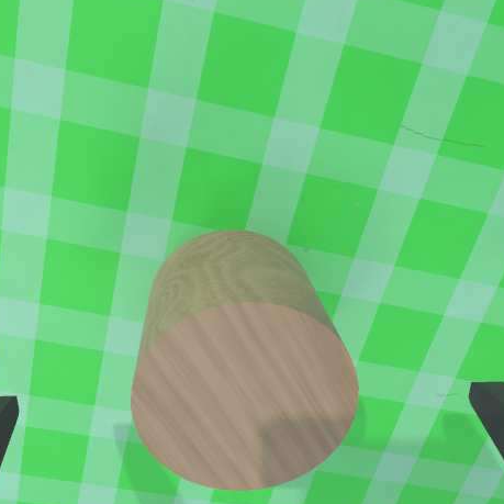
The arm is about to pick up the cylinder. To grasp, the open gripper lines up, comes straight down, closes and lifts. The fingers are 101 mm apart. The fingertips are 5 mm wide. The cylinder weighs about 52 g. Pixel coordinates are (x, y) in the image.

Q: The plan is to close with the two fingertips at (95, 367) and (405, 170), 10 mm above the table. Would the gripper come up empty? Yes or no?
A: No
